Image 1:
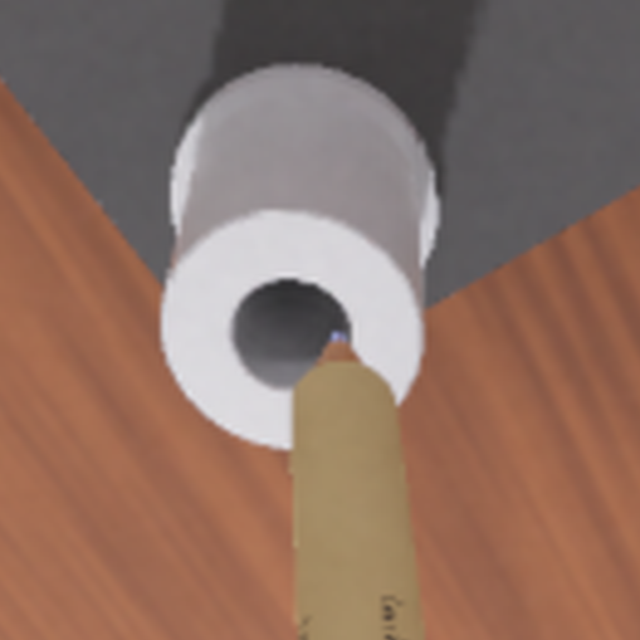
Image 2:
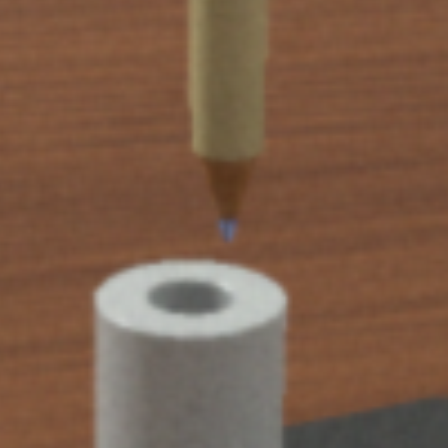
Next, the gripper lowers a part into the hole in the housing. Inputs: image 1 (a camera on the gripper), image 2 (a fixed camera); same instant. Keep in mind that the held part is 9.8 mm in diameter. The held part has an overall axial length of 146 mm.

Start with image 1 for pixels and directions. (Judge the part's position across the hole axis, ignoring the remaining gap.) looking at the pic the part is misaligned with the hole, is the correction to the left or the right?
to the left

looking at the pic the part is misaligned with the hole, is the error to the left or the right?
to the right

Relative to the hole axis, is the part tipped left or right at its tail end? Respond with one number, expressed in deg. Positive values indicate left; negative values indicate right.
-4

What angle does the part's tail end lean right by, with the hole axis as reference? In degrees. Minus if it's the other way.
4

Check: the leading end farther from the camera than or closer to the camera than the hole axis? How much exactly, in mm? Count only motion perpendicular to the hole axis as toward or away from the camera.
6.1 mm closer

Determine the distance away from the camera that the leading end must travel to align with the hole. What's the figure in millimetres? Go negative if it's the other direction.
6.1

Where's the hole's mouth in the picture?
(292, 336)

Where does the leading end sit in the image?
(338, 337)

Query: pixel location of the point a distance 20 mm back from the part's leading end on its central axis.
(346, 443)

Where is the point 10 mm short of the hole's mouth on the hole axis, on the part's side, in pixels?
(287, 383)

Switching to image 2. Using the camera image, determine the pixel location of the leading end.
(227, 239)

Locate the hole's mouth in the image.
(191, 296)

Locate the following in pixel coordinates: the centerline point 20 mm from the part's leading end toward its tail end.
(228, 104)

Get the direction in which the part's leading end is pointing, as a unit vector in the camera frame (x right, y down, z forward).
[-0.05, 0.89, 0.45]

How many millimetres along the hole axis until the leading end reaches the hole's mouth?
11.1 mm

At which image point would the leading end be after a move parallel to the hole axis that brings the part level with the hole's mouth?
(225, 313)

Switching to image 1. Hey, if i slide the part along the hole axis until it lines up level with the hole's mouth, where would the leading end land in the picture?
(340, 286)
